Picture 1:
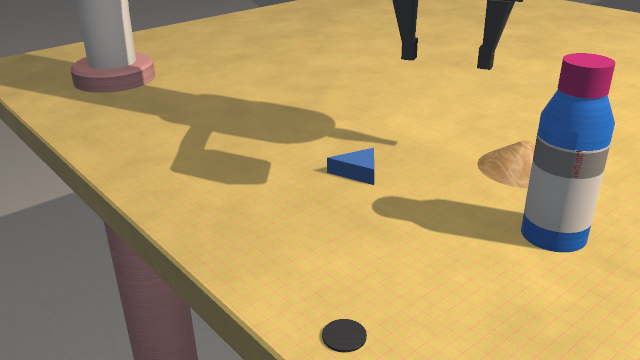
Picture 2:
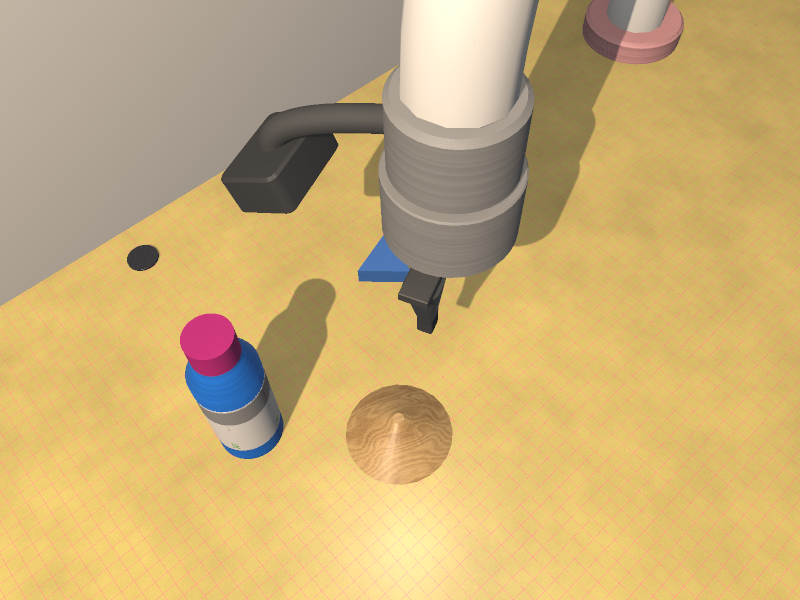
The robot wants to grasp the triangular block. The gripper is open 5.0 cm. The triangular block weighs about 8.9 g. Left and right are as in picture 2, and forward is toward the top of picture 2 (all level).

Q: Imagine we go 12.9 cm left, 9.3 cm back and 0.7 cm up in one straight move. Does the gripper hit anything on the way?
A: Yes.
